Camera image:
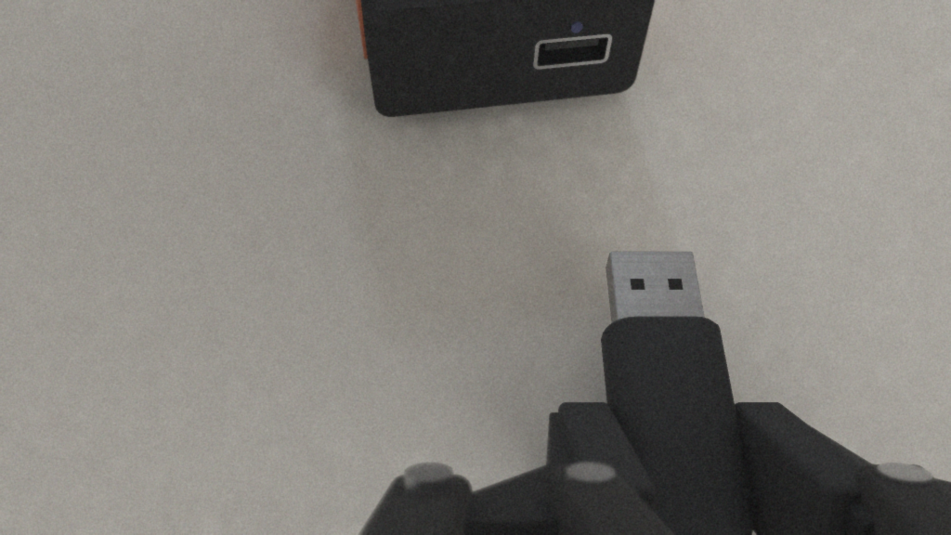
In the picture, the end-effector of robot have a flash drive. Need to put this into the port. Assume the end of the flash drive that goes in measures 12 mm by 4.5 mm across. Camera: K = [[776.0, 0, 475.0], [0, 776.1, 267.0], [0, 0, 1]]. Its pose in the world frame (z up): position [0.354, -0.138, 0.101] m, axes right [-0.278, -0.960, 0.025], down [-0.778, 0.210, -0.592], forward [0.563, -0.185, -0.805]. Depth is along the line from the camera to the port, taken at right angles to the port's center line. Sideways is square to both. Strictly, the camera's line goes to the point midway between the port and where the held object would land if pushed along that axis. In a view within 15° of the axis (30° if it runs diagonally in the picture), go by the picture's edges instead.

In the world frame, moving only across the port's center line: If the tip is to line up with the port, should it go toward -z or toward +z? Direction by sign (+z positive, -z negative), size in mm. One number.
3.3
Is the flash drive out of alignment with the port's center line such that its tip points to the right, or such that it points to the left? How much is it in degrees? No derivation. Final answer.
right, 11°
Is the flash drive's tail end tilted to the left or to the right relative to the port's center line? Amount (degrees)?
left, 11°
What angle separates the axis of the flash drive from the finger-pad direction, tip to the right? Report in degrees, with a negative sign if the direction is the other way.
0
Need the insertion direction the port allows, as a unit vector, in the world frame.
[0.99, -0.10, 0.00]
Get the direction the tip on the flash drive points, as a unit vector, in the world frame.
[0.96, -0.28, 0.07]
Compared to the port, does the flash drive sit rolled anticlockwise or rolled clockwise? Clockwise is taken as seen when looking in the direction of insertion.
anticlockwise
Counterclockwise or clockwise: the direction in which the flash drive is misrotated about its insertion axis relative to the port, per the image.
counterclockwise
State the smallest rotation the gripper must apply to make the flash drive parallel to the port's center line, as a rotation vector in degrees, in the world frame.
[0, 4, 10]
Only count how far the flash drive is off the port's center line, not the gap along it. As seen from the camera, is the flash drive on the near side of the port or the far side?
far
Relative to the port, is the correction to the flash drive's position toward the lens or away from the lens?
Toward the lens
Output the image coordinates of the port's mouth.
(572, 51)
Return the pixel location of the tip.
(648, 258)
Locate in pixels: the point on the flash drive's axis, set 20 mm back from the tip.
(666, 385)
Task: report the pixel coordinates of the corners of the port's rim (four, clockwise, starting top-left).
(539, 43), (608, 36), (604, 59), (536, 66)
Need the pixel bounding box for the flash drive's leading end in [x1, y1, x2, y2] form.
[605, 250, 693, 267]
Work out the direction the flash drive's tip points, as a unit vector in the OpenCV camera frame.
[0.00, -0.84, 0.54]
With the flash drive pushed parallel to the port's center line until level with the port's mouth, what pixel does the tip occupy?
(573, 66)
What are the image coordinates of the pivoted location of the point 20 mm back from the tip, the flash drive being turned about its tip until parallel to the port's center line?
(695, 379)
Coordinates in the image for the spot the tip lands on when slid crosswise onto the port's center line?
(649, 245)
